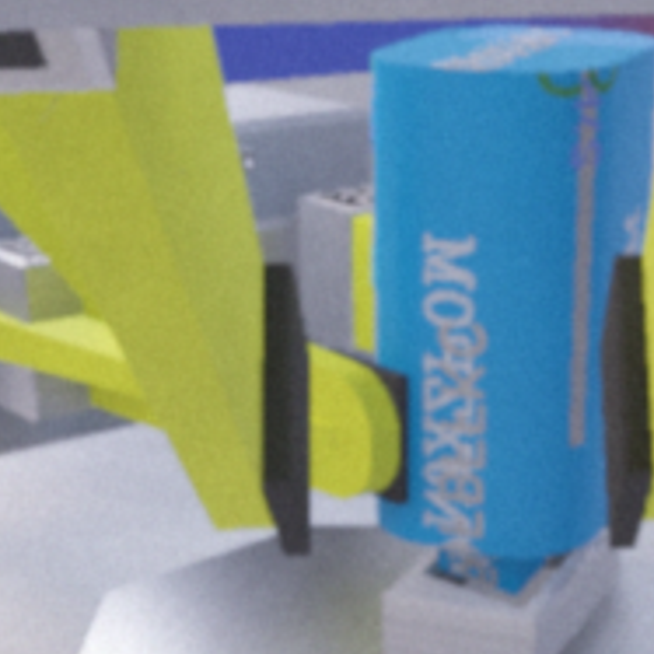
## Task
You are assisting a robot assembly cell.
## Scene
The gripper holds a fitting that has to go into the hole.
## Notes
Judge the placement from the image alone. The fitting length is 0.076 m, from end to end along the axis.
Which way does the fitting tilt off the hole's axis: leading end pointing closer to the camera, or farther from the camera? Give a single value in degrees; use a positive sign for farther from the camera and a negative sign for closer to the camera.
0
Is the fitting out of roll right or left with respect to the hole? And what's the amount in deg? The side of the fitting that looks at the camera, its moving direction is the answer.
0°
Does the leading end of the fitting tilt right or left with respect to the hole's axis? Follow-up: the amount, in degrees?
0°
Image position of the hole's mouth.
(509, 552)
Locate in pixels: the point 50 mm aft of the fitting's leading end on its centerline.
(514, 234)
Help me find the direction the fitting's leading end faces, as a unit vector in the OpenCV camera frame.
[0.00, 0.91, 0.42]
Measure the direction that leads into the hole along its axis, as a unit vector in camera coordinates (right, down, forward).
[-0.01, 0.91, 0.42]
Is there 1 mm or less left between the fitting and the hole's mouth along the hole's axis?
Yes
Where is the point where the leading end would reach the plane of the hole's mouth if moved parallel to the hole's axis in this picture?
(508, 552)
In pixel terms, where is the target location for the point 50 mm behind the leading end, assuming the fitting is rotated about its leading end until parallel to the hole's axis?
(515, 234)
